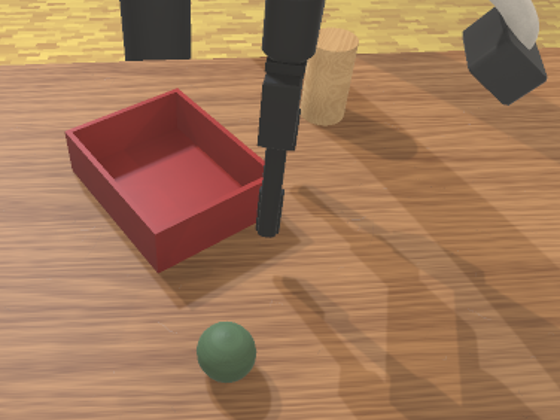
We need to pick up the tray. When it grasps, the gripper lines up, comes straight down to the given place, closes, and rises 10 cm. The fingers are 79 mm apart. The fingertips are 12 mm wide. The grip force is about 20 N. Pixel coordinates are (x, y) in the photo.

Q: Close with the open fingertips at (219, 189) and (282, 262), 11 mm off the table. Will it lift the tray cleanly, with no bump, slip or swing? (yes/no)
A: yes
